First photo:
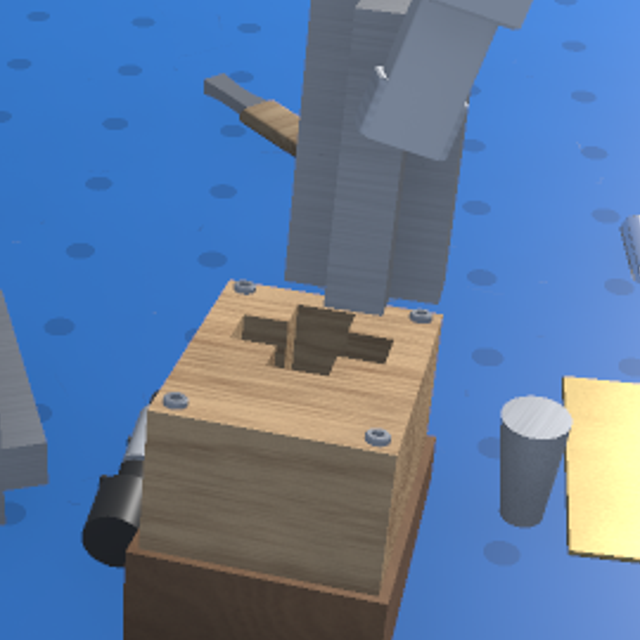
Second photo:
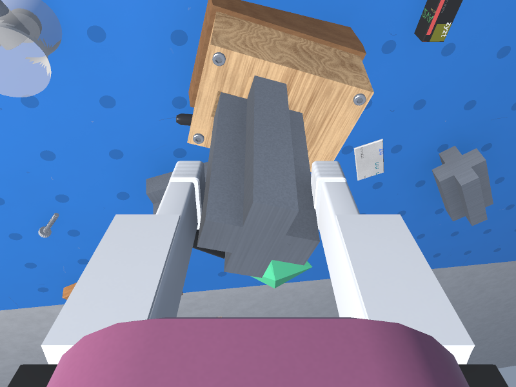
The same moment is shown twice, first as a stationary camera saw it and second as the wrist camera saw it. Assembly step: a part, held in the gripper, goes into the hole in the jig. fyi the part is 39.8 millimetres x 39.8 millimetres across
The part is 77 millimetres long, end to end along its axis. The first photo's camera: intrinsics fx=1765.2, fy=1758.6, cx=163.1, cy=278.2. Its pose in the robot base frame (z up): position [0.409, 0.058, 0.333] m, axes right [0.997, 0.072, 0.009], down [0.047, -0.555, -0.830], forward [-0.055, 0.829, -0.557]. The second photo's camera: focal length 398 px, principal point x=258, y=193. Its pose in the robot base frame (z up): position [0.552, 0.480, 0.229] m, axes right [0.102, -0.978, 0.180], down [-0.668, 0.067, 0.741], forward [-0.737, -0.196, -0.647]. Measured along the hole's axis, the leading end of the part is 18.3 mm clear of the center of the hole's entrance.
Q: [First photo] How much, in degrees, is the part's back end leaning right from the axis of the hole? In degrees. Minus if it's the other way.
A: 0

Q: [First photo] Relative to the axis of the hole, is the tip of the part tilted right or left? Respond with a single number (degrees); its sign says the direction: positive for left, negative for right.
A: 0

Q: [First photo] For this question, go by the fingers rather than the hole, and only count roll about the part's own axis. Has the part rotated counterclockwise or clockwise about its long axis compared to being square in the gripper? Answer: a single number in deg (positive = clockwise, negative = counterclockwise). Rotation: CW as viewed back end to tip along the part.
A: +17

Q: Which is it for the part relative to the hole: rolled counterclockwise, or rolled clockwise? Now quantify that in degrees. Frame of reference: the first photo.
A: 1° counterclockwise

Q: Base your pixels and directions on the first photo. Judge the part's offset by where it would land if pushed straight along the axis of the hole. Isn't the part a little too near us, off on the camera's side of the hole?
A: Yes

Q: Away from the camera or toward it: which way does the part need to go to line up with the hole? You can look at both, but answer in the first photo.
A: away

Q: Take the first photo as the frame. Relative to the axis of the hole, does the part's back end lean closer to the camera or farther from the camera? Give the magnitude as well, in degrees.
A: 0°
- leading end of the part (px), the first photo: x=364, y=282
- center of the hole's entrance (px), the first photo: x=312, y=338
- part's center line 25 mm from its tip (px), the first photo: x=375, y=192
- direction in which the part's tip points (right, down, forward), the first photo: [-0.06, 0.92, 0.40]
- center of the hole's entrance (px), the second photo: x=252, y=114
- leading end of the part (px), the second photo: x=258, y=115
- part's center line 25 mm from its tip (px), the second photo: x=258, y=148
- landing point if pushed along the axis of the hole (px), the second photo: x=258, y=94
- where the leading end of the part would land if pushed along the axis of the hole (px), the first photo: x=357, y=345
